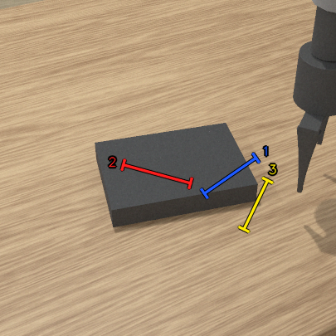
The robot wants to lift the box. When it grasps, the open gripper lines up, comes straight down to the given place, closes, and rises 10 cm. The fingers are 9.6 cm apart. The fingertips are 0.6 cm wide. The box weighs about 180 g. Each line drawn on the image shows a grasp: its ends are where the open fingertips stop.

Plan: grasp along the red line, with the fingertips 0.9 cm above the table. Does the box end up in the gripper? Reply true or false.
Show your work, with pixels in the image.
Open fingertips: (123, 164) and (190, 183)
Way in: a finger hits the box at (191, 170).
Answer: false
